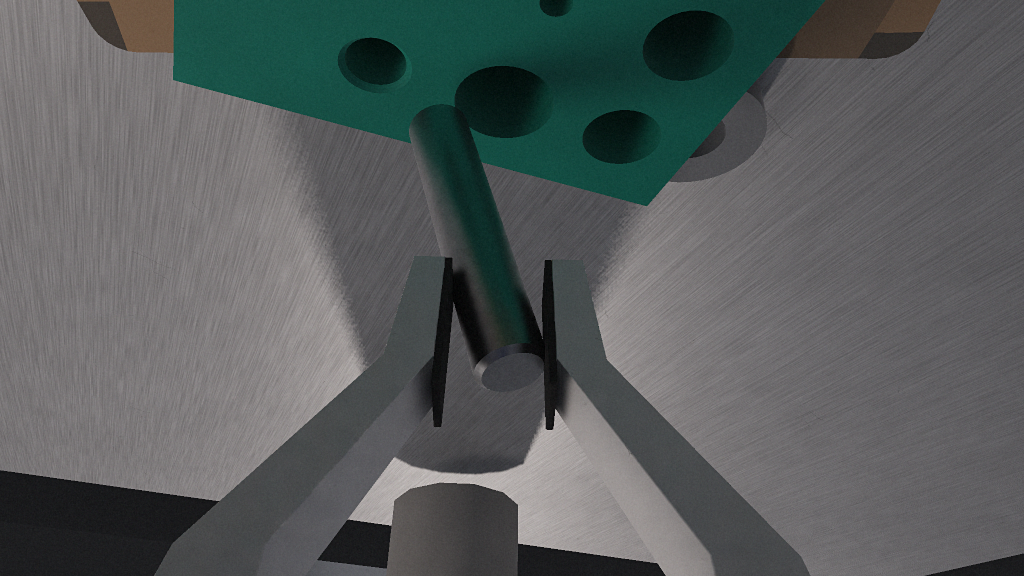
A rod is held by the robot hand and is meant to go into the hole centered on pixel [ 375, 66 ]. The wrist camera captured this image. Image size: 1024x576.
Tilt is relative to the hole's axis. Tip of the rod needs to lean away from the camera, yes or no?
No

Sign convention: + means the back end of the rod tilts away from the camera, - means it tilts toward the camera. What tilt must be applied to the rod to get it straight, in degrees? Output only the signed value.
+12.0

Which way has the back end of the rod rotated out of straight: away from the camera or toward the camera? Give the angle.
Toward the camera, 12.0°

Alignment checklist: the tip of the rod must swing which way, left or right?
right

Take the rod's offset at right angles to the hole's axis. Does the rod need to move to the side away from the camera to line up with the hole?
No

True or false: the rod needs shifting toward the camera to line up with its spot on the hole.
True

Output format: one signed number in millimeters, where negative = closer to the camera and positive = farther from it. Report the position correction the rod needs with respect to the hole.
-4.2

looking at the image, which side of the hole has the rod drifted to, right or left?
right

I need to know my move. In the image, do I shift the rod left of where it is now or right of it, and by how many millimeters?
Left of it, 13.8 mm
